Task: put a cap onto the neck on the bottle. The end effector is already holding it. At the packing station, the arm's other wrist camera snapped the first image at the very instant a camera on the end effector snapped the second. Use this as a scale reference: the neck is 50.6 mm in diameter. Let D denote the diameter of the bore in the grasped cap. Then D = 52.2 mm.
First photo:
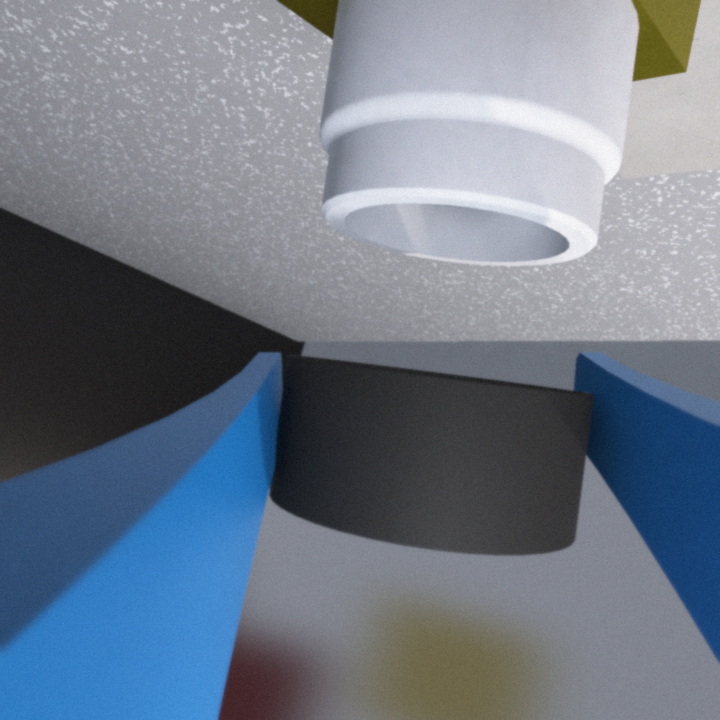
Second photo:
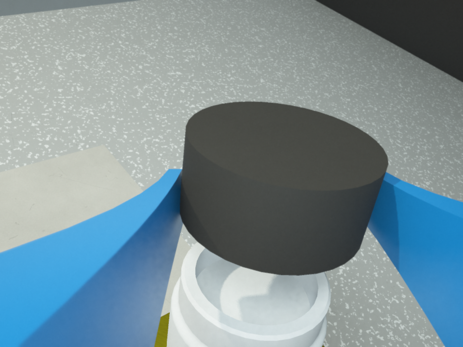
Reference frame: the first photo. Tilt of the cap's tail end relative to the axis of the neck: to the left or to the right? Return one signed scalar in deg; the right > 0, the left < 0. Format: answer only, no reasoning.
0.5
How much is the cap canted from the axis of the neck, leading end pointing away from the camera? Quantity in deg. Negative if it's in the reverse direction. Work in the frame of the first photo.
-2.8
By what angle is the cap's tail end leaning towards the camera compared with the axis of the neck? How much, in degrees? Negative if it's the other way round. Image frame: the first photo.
-2.8
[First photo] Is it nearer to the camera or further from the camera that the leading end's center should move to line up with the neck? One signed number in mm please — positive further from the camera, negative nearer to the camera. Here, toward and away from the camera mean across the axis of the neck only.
0
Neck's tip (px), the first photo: [454, 236]
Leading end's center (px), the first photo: [436, 373]
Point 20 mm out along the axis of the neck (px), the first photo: [439, 342]
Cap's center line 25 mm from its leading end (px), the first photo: [419, 507]
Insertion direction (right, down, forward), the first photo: [0.14, -0.99, 0.04]
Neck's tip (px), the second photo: [256, 274]
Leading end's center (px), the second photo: [270, 212]
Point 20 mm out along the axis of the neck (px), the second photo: [267, 227]
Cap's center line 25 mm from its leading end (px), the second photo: [285, 138]
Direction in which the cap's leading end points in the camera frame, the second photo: [-0.13, 0.87, 0.48]
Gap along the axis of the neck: 26 mm
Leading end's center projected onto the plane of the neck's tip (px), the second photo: [256, 273]
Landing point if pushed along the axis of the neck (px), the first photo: [455, 236]
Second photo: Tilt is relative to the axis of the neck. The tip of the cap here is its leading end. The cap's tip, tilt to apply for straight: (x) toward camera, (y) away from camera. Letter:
y
